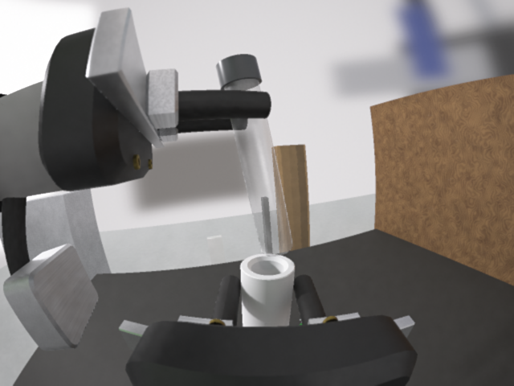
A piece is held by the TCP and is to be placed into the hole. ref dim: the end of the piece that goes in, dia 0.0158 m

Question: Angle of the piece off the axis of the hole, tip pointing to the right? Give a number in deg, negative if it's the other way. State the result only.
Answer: 12

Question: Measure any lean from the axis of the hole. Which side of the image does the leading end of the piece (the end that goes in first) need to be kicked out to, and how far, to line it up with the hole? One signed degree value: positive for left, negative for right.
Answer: 12°

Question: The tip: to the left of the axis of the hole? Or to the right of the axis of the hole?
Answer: Right

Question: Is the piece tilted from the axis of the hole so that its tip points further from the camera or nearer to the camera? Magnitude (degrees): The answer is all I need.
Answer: 3 deg further

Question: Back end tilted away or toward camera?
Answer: toward

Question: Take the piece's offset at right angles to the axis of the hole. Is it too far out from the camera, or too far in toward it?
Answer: Too far out from the camera, 2.3 mm.
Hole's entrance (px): (267, 264)
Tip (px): (277, 249)
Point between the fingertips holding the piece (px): (253, 113)
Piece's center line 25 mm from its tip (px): (267, 200)
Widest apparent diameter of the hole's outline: 34 px
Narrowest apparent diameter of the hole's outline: 16 px
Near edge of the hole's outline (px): (267, 273)
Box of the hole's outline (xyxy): [251, 257, 284, 273]
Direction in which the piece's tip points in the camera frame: [0.22, 0.96, 0.20]
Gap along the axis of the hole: 7.8 mm
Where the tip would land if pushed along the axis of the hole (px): (276, 262)
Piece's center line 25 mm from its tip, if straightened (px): (278, 199)
